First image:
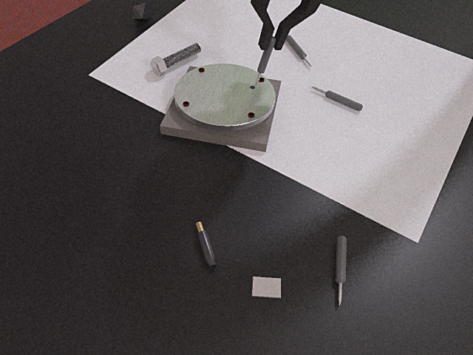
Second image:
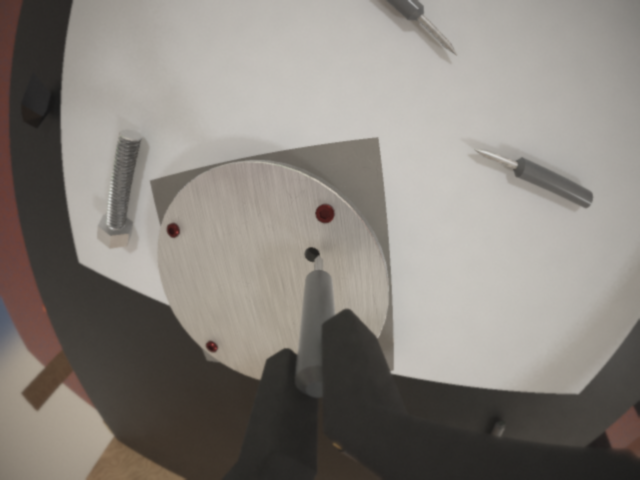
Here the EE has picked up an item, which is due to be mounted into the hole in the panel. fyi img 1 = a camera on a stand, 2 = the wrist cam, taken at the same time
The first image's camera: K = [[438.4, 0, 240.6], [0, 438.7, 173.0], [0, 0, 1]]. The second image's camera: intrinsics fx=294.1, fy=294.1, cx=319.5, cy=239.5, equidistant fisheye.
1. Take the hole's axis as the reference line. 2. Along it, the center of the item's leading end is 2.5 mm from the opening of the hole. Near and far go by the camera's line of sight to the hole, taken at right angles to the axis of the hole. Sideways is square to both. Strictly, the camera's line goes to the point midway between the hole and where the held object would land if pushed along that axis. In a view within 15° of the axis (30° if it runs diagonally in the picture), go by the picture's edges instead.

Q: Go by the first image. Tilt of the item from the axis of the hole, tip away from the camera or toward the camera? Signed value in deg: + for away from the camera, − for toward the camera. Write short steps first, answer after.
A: Tip at [255, 85]
50 mm back along its center line: [269, 47]
If it were straight, that would be at [259, 44]
The difference has a component of 1.2 px toward the camera
At about 0.54 px/mm, that's 1.2 / 0.54 = 2.2 mm
Its rear end leans asin(2.2 / 50) = 3° that way, so its tip points away from the camera
So: 3
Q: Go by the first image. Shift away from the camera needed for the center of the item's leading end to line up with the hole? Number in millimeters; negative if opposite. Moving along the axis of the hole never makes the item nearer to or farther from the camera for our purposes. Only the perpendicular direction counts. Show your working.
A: The first image: tip at [255, 85], hole at [252, 87]
The second image: tip at [318, 256], hole at [312, 254]
Let g be the gap along the axis, d the offset away from the first image's camera, and s the offset to the right in the first image
s ≈ 3.1 mm
In the first image it looks 1.9 mm out along the axis: 0.81 g + 0.59 d = 1.9
In the second image it looks -0.8 mm out along the axis: 0.44 g - 0.64 d - 0.63 s = -0.8
Solving: g = 2.4 mm, d = -0.1 mm
So: 0.1
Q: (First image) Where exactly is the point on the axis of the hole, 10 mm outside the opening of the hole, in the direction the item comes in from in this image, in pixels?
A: [253, 79]
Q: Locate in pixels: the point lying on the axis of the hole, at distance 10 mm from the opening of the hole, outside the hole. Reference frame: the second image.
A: [305, 265]
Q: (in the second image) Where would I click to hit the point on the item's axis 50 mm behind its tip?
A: [318, 347]
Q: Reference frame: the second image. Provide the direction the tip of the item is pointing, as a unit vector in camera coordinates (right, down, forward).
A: [0.00, -0.32, 0.95]
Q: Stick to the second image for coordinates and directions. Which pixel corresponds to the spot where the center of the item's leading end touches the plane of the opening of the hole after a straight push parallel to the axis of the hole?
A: [320, 253]
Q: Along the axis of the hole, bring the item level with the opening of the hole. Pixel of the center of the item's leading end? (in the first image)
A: [255, 87]
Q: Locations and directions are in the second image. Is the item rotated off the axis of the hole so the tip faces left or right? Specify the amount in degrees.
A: Left, 10 degrees
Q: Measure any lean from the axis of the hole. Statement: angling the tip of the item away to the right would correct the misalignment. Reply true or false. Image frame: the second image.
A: true
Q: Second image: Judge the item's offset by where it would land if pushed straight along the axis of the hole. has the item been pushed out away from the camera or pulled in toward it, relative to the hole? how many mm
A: pulled in toward the camera, 2.0 mm
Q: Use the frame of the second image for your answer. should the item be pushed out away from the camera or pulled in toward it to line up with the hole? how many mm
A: pushed out away from the camera, 2.0 mm
